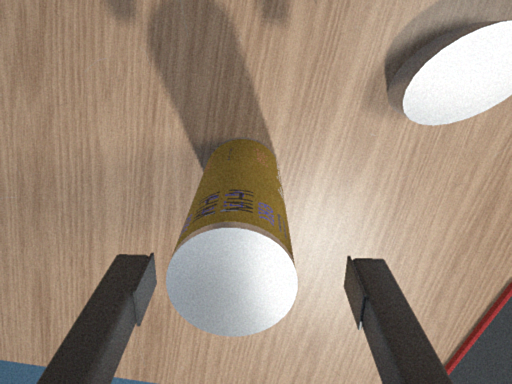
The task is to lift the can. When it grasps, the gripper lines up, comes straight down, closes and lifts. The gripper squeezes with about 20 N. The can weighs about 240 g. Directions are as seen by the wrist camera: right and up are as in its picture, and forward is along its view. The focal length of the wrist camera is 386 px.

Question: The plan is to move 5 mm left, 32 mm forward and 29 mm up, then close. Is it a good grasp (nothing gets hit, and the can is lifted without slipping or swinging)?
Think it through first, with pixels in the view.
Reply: Open fingertips: (163, 191) and (318, 193)
Their height above the table: 98 mm
Way in: clear.
The fingers overlap it by 36 mm from their tips.
They meet a corner or a slope.
That's too steep for friction to hold.
Answer: No.
